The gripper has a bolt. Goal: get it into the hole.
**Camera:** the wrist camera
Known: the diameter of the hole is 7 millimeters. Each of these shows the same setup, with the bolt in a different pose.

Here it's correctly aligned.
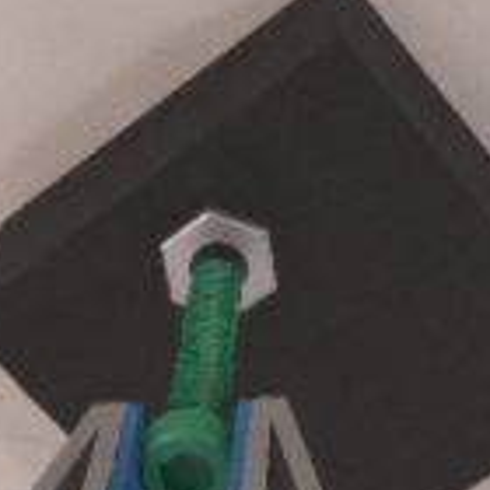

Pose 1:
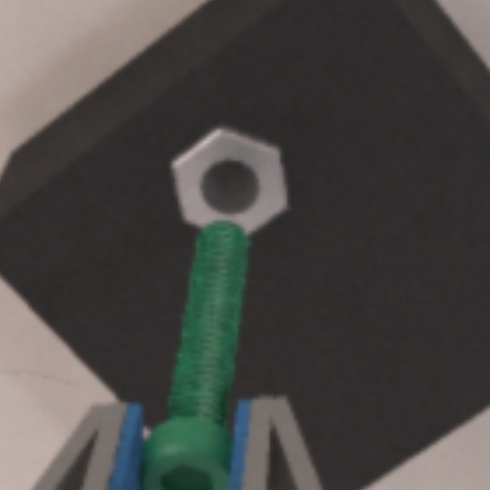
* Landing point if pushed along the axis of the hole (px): (227, 213)
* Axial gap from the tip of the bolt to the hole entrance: 7.6 mm

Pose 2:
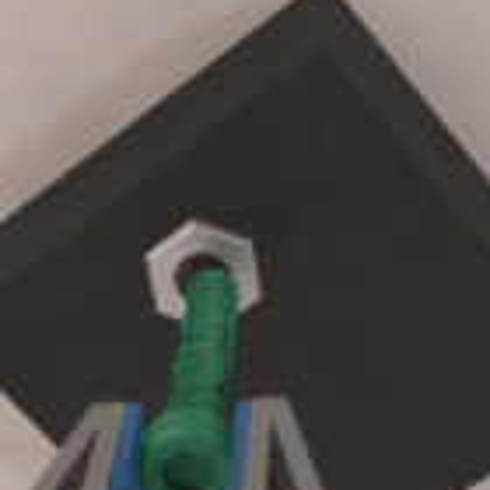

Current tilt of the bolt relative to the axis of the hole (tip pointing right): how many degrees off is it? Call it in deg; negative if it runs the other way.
0
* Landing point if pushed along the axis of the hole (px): (216, 278)
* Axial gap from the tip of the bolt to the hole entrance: 3.3 mm
